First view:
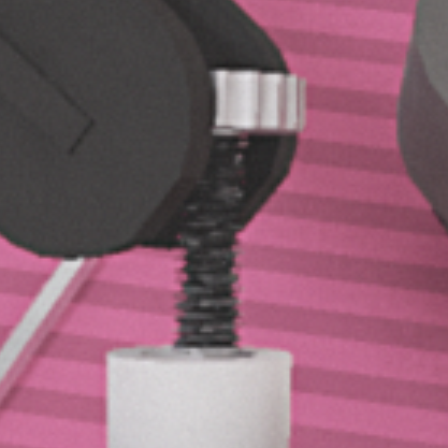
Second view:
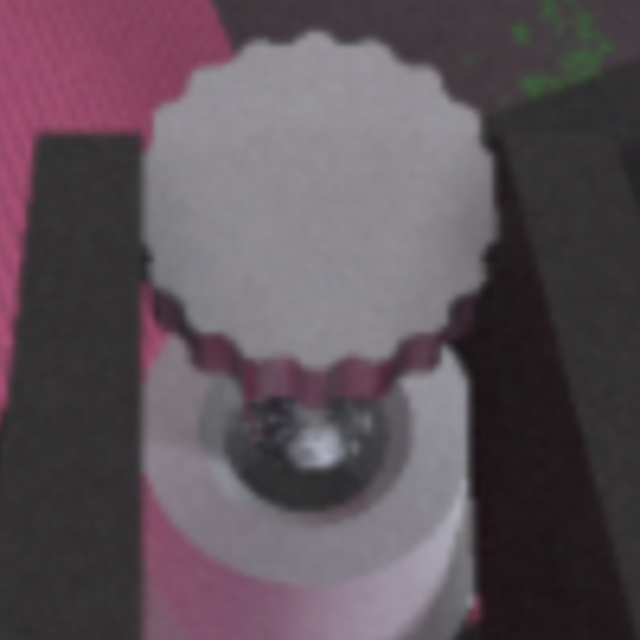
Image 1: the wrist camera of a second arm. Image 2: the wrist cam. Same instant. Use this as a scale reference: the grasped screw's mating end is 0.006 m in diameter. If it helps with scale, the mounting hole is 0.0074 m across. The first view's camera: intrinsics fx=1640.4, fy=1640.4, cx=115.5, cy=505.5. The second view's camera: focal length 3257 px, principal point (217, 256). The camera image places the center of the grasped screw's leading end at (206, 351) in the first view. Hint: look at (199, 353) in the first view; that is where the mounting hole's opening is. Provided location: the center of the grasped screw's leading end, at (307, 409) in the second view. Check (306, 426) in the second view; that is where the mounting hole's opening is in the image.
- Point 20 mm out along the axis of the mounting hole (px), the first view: (202, 100)
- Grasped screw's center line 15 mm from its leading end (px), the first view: (211, 162)
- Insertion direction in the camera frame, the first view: [0.00, 0.98, 0.19]
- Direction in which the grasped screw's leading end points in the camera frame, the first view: [-0.01, 0.98, 0.18]
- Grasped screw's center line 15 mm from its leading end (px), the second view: (313, 267)
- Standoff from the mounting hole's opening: 0 mm
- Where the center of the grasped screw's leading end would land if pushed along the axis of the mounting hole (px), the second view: (307, 411)
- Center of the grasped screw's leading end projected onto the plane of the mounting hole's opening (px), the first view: (206, 354)
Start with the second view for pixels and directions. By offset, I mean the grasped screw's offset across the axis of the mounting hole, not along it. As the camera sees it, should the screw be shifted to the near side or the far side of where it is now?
the near side
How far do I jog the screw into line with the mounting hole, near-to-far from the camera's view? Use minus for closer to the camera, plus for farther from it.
-1 mm
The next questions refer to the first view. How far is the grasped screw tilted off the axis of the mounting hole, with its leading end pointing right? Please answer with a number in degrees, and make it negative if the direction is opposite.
-1
